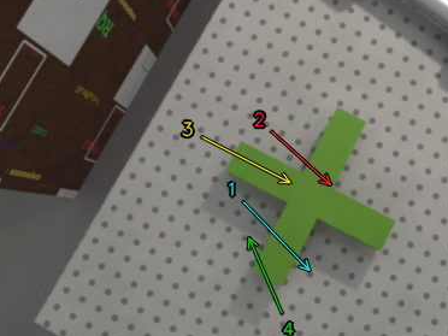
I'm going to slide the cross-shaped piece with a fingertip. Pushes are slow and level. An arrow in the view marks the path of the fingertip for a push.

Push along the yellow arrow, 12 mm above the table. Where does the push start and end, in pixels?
From (202, 137) to (289, 182)

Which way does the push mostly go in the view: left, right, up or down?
right

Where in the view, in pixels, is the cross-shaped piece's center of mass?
(309, 196)

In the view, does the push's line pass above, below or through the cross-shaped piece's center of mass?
Through it

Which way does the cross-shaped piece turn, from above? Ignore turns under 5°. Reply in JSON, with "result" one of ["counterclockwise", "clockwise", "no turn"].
{"result": "no turn"}
